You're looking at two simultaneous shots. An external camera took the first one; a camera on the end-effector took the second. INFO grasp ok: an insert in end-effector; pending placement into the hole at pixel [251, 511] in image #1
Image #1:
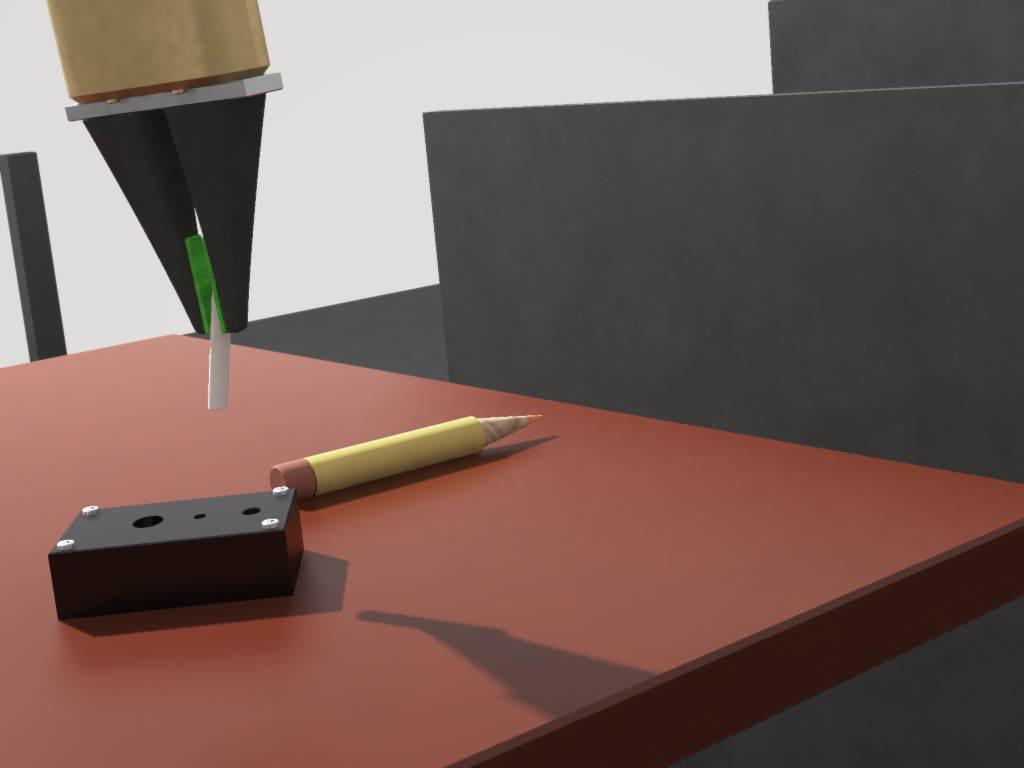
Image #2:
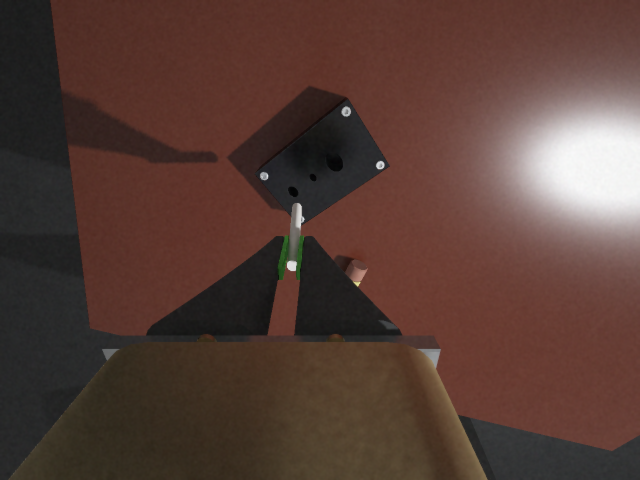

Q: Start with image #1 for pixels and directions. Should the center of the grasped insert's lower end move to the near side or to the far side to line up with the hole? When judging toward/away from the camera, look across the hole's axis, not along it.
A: near side
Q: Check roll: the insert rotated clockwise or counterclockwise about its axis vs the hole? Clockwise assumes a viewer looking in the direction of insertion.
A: clockwise
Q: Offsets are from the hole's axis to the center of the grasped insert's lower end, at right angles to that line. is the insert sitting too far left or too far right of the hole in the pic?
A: too far left
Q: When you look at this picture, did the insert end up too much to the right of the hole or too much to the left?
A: left
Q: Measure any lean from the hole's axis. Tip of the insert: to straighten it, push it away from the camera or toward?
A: Away
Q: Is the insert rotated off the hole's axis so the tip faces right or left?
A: left
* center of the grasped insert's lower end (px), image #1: [217, 409]
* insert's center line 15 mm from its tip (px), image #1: [219, 368]
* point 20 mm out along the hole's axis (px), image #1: [244, 459]
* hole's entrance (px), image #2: [293, 192]
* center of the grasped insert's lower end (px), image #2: [296, 208]
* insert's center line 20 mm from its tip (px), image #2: [295, 229]
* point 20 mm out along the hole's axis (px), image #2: [290, 201]
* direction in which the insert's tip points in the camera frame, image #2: [0.00, -0.71, 0.71]
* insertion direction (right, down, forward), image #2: [0.04, -0.49, 0.87]
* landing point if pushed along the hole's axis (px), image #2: [301, 187]
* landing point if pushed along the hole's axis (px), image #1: [231, 512]
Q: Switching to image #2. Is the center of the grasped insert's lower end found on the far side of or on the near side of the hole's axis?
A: near side
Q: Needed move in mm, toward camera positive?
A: -5.3 mm
